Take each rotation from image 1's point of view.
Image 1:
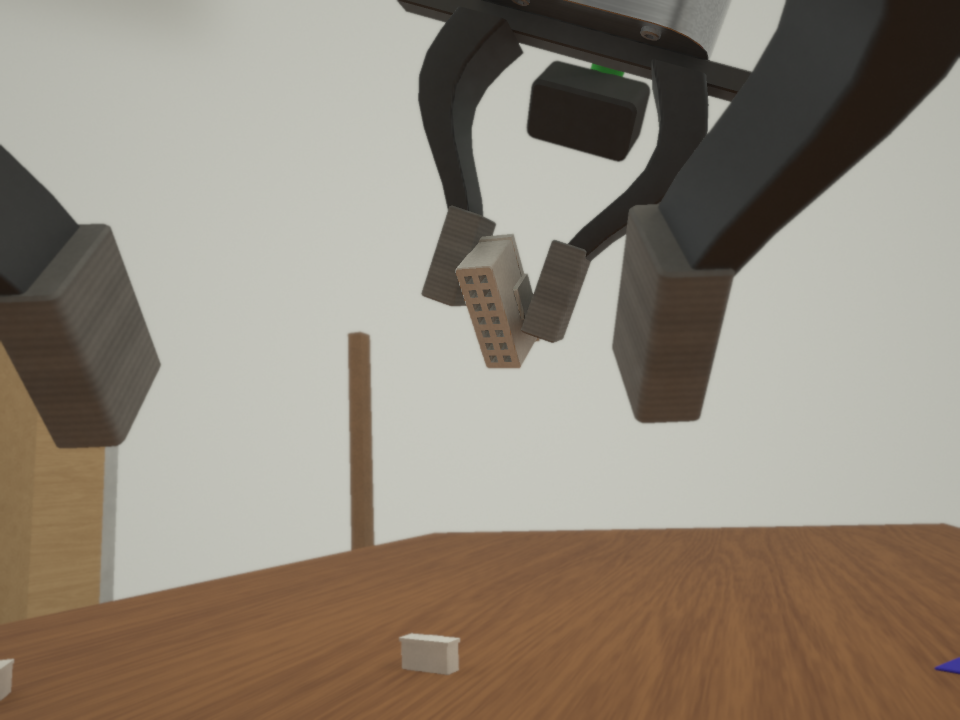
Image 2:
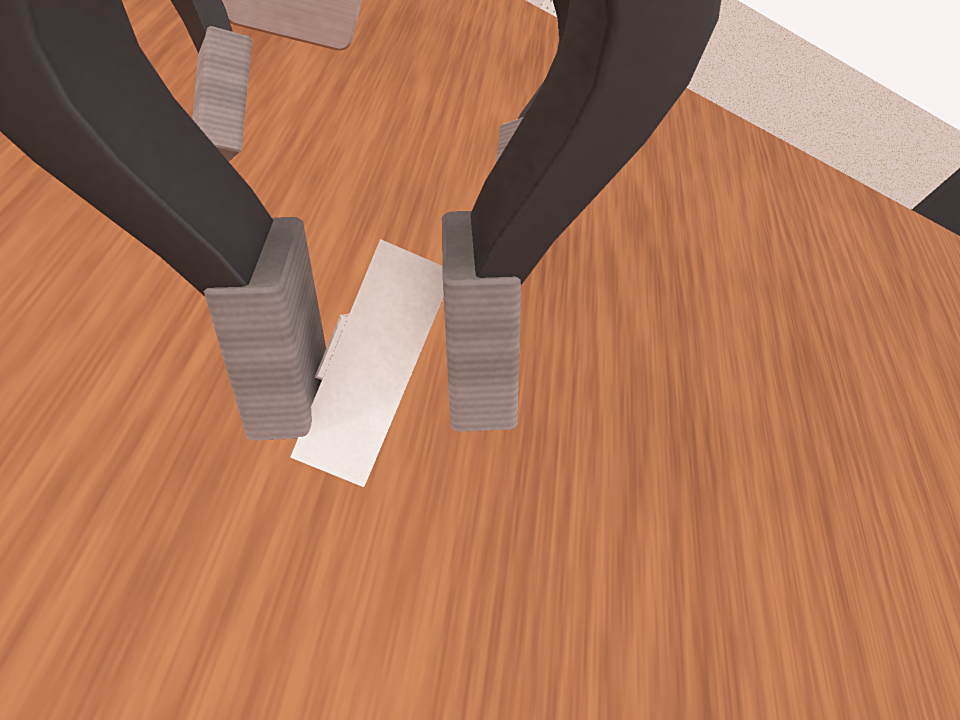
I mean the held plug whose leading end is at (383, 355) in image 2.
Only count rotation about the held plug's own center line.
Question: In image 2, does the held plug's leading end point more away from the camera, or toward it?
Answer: Away

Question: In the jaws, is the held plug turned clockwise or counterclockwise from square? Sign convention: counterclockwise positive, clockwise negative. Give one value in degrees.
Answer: 25

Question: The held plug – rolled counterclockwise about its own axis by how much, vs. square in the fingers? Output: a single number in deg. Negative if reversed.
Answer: 25
